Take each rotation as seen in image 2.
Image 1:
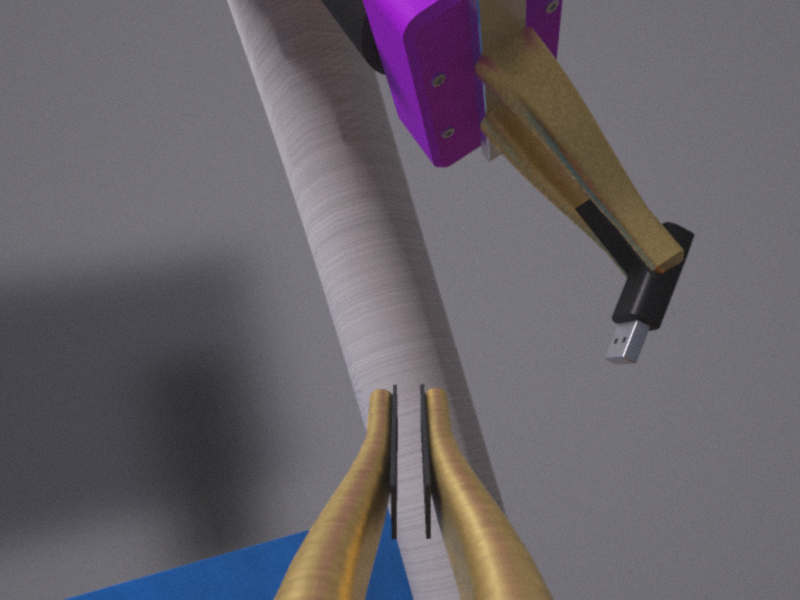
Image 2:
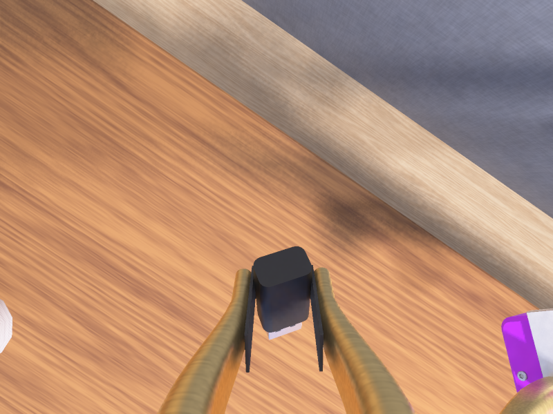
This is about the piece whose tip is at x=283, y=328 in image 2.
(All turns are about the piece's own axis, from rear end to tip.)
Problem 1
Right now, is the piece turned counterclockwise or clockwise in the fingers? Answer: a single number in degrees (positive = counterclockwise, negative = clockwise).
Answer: 20
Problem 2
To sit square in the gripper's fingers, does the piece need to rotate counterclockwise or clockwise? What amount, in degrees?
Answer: Clockwise, 20°
